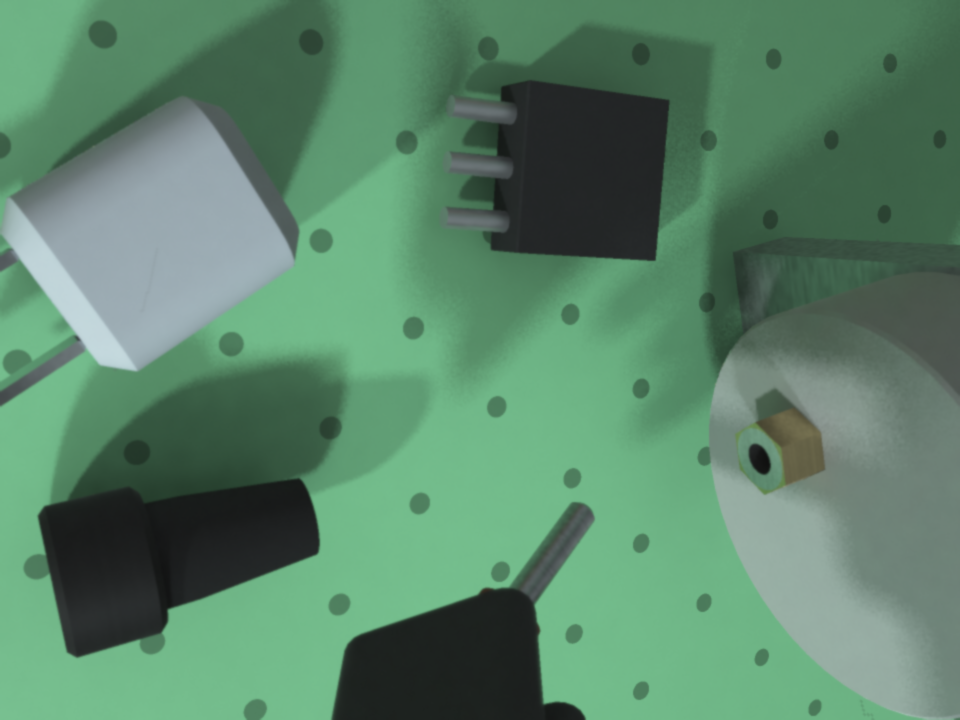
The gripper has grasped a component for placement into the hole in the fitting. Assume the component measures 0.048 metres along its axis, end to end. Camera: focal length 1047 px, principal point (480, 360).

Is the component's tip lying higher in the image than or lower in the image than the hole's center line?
higher
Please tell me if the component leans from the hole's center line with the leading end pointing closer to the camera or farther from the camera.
farther
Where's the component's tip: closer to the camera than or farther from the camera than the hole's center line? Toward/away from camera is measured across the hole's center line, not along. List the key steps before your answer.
Leading end at (584, 509), hole at (759, 459)
Gap along the axis ≈ 25.2 mm
Pushed straight in, it lands at (732, 452)
Its miss has a component of 22.8 px farther from the camera
Scale that way ≈ 4.12 px/mm
Offset = 22.8 / 4.12 = 5.5 mm
Final answer: farther
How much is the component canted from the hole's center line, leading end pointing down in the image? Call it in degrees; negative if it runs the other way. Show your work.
Leading end at (584, 509)
10 mm back along its center line: (544, 564)
If it were straight, that would be at (519, 534)
The difference has a component of 37.5 px down in the image
At about 7.83 px/mm, that's 37.5 / 7.83 = 4.8 mm
Its back end leans asin(4.8 / 10) = 29° that way, so its leading end points up in the image
Final answer: -29
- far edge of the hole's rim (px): (750, 462)
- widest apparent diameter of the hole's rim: 33 px
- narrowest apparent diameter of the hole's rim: 19 px
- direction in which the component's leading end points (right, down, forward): [0.57, -0.65, 0.51]
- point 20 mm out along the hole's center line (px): (641, 505)
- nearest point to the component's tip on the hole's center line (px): (608, 518)
